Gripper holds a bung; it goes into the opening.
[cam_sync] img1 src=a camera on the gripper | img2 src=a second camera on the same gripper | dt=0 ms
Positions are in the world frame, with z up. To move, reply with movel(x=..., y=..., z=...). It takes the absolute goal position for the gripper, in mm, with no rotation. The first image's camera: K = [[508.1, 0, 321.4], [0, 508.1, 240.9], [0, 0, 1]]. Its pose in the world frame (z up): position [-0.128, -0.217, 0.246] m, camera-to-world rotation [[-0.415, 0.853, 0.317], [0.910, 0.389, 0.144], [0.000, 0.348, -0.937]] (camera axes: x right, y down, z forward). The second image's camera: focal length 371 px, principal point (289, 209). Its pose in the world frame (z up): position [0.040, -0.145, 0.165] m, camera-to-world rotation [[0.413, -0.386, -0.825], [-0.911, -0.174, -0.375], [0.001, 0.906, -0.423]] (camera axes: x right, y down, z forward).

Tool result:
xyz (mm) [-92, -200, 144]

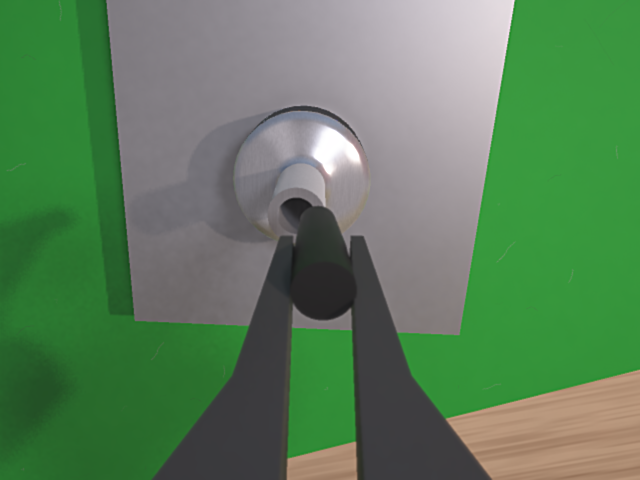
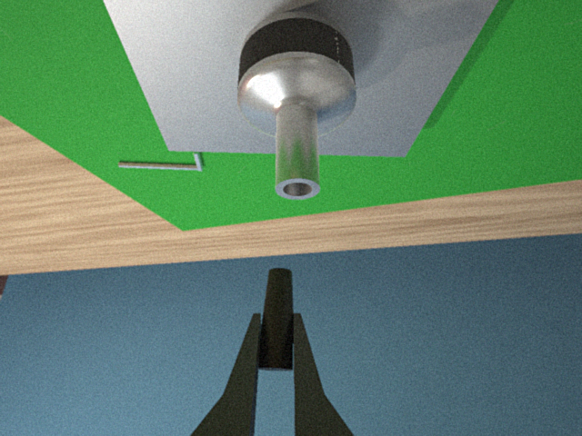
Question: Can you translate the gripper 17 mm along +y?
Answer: movel(x=-92, y=-183, z=144)
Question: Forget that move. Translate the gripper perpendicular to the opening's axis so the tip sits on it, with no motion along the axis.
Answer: movel(x=-82, y=-203, z=144)
